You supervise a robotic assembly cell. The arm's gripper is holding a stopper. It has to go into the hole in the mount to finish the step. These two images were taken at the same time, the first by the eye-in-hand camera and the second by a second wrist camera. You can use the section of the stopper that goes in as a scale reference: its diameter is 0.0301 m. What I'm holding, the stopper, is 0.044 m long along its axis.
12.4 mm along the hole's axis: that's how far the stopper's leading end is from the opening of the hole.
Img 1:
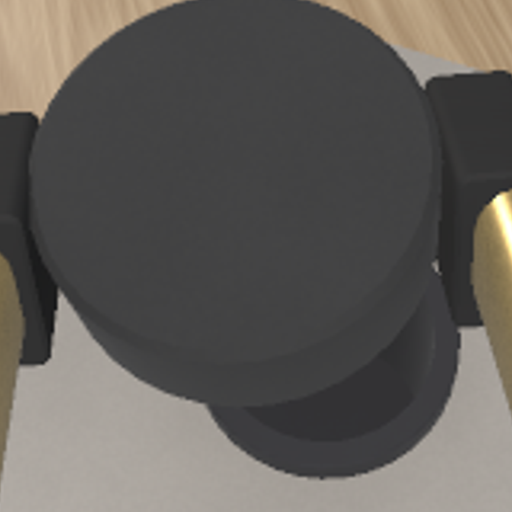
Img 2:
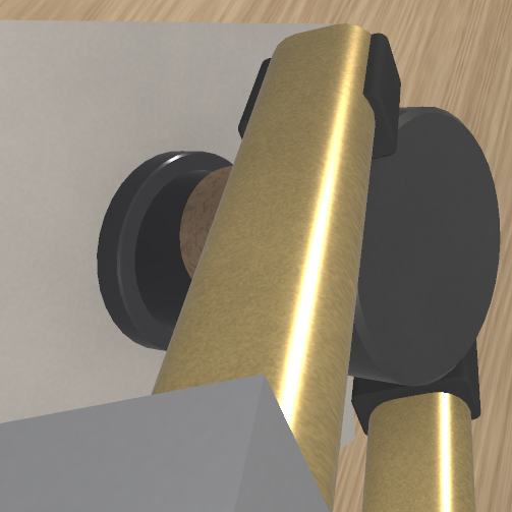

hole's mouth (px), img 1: [324, 334]
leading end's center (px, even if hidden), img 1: [272, 313]
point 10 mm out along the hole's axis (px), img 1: [322, 306]
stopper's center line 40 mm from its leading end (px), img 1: [234, 175]
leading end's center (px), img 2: [230, 232]
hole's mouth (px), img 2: [199, 251]
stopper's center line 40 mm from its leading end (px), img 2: [416, 243]
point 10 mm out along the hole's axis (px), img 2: [238, 255]
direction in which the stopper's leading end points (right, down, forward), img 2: [-0.84, 0.01, 0.54]
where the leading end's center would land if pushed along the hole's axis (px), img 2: [180, 228]
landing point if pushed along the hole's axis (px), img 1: [277, 348]
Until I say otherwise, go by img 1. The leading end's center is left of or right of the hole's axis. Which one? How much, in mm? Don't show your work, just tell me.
left, 6.7 mm
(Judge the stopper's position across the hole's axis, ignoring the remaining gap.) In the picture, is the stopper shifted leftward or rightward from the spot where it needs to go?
It's shifted leftward.
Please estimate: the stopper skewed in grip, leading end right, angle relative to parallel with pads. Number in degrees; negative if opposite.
4
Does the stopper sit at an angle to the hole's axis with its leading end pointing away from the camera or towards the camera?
away
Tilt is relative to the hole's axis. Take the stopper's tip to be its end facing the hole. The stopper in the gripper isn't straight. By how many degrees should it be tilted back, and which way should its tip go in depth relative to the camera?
2°, tip toward the camera
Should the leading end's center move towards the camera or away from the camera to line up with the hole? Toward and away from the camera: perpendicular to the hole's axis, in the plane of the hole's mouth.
away
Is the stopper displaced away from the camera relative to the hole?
No
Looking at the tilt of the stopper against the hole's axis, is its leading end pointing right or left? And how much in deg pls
right, 2°
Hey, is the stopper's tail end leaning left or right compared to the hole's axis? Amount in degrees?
left, 2°
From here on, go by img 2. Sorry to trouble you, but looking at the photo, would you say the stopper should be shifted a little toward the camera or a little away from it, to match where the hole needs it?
away
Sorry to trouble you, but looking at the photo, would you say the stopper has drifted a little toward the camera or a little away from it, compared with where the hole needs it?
toward
